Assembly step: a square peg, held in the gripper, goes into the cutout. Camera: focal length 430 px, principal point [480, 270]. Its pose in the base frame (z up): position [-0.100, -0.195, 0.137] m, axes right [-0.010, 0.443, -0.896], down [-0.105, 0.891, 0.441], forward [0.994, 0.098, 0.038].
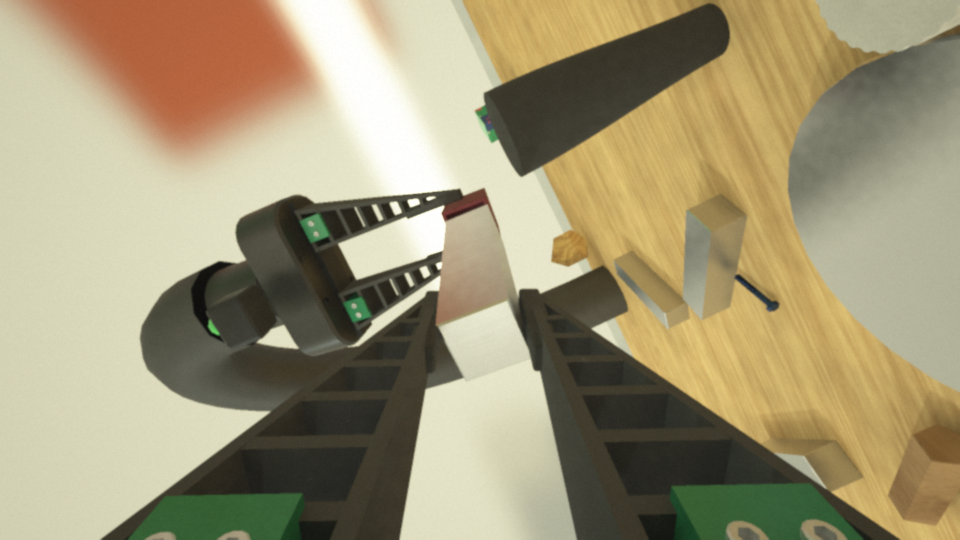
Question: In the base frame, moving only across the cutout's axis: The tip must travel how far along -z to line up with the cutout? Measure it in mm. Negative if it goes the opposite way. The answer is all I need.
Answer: -6.3

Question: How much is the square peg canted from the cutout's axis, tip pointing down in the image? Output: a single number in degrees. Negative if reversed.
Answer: -7

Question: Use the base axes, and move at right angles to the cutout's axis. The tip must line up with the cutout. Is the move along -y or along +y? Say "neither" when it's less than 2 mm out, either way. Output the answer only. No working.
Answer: +y

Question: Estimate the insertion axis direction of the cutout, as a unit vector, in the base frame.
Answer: [0.98, -0.18, -0.09]

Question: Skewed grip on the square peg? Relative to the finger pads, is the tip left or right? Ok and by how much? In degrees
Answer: left, 2 degrees

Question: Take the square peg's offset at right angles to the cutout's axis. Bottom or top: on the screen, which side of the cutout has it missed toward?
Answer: top

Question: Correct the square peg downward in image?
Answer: Yes

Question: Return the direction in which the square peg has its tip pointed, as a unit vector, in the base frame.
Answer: [0.95, -0.30, -0.11]

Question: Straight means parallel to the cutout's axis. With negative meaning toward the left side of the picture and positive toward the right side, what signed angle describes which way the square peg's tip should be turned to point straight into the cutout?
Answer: +2°

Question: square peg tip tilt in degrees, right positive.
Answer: -2

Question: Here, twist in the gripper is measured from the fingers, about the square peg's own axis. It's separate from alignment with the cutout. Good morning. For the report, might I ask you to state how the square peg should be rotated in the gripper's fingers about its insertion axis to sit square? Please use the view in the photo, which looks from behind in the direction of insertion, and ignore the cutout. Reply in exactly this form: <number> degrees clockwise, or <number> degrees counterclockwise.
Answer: 21 degrees clockwise

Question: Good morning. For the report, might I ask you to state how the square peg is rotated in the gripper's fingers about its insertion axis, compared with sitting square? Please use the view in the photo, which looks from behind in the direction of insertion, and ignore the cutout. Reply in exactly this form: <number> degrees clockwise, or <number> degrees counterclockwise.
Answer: 21 degrees counterclockwise

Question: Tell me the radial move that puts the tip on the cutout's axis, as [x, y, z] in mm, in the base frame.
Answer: [1.8, 6.8, 6.3]

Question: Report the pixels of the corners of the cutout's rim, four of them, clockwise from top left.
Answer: [445, 215], [483, 201], [497, 238], [460, 252]

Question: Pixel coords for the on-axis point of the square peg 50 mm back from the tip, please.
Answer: [479, 275]

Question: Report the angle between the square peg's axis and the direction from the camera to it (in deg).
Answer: 19 degrees

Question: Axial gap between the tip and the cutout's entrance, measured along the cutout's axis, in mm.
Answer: Hard to tell from nearly end-on: roughly 41 to 69 mm. A look from the side would help.

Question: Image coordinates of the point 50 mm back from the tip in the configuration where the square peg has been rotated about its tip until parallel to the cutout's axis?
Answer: [473, 261]

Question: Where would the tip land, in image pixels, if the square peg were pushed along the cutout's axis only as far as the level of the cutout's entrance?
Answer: [475, 212]

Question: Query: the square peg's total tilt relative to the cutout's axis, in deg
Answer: 7 degrees
